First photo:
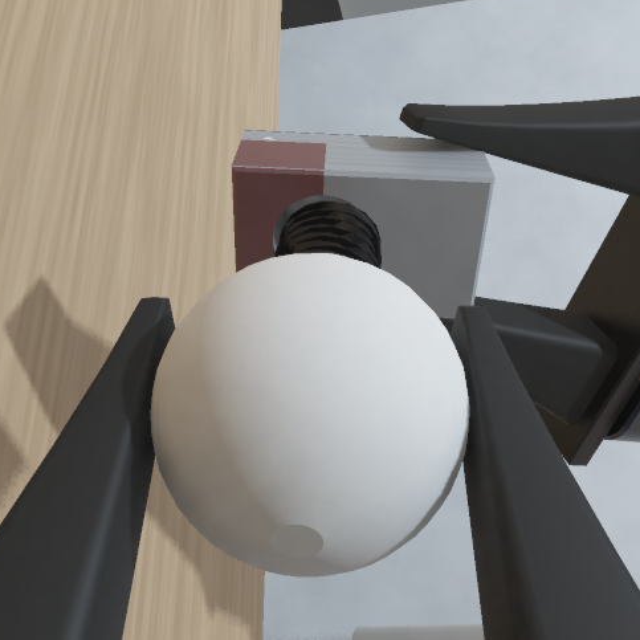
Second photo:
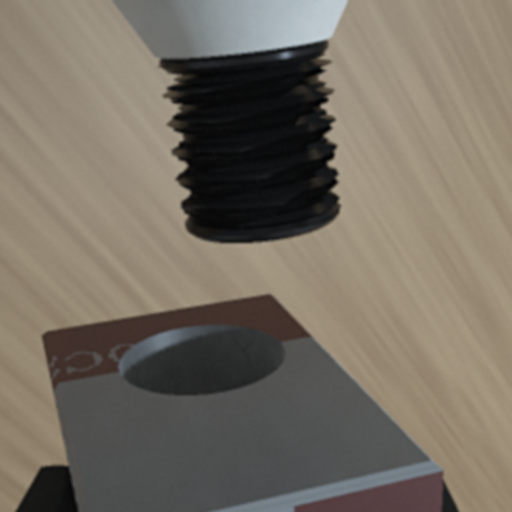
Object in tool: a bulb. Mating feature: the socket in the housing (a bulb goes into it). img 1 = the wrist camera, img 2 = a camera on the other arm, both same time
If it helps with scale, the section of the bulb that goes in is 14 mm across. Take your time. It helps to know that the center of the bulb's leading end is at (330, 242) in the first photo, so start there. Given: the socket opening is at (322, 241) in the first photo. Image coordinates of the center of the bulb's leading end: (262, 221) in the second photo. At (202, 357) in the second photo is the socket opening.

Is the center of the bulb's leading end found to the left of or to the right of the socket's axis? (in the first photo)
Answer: right

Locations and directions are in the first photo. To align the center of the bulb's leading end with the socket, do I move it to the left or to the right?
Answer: left

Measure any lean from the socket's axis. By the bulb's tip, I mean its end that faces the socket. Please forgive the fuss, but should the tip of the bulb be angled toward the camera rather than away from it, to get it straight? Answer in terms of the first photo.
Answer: No

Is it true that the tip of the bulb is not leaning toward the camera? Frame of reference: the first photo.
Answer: No

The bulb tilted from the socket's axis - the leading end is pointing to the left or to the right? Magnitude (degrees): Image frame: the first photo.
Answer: 2° right

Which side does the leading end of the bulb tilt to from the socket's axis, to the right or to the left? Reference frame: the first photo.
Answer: right

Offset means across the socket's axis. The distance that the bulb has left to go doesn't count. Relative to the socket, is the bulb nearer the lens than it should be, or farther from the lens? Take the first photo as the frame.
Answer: Nearer
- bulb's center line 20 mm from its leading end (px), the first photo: (320, 334)
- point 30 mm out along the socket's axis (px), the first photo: (314, 360)
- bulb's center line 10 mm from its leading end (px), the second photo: (249, 99)
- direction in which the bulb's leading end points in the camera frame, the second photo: [0.10, 0.88, 0.47]
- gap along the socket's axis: 12.2 mm
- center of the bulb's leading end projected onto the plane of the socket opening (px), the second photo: (270, 350)
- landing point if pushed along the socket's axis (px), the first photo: (332, 204)
